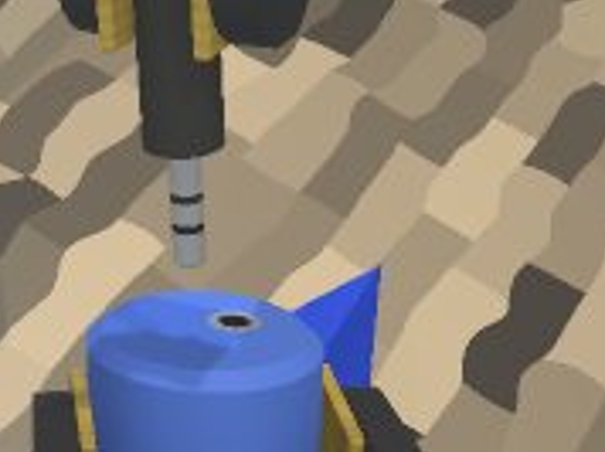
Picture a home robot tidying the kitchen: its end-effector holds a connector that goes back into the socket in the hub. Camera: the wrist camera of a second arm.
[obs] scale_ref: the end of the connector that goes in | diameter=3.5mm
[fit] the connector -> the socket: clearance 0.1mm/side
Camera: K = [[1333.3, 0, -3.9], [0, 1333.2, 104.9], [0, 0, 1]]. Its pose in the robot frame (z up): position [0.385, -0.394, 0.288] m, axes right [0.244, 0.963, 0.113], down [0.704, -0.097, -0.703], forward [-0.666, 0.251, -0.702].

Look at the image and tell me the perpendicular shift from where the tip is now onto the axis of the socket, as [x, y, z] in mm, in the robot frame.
[-6.8, 9.4, -4.6]
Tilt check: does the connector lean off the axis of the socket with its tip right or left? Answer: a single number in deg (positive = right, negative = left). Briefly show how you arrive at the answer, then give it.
Tip at (190, 263)
20 mm back along its center line: (180, 90)
If it were straight, that would be at (193, 83)
The difference has a component of 12.0 px left
At about 9.66 px/mm, that's 12.0 / 9.66 = 1.2 mm
Its rear end leans asin(1.2 / 20) = 3° that way, so its tip points right
Answer: 3
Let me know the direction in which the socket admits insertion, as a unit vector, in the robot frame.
[0.54, -0.02, -0.84]
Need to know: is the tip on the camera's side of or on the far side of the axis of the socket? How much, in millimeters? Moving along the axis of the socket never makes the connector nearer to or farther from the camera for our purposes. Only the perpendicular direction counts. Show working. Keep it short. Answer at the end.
Tip at (190, 263), socket at (234, 321)
Gap along the axis ≈ 11.1 mm
Pushed straight in, it lands at (188, 358)
Its miss has a component of 39.3 px towards the camera
Scale that way ≈ 3.44 px/mm
Offset = 39.3 / 3.44 = 11.4 mm
Answer: Camera's side, 11.4 mm
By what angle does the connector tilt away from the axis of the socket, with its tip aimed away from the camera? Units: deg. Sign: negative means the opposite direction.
7
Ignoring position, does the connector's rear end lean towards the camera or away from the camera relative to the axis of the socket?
Towards
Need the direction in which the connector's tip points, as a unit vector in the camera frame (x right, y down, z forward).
[0.10, 0.94, 0.33]
